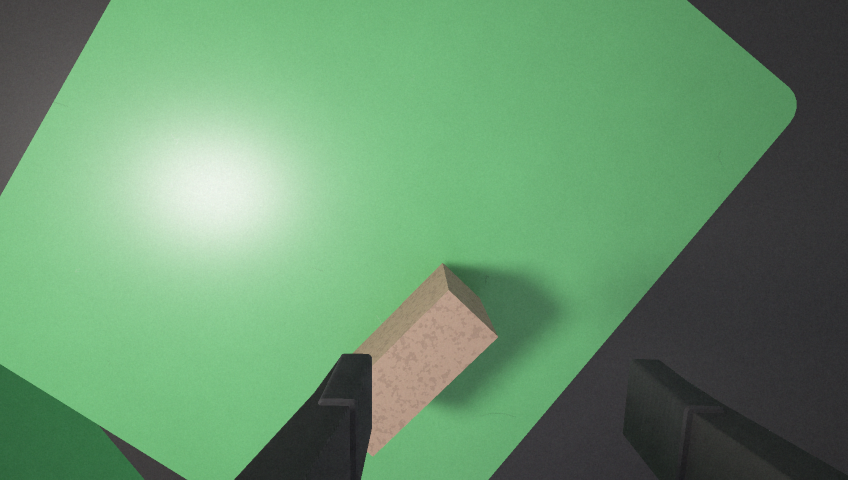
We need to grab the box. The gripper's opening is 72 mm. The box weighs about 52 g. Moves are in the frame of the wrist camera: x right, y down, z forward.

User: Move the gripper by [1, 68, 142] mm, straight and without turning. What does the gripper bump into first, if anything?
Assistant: The box
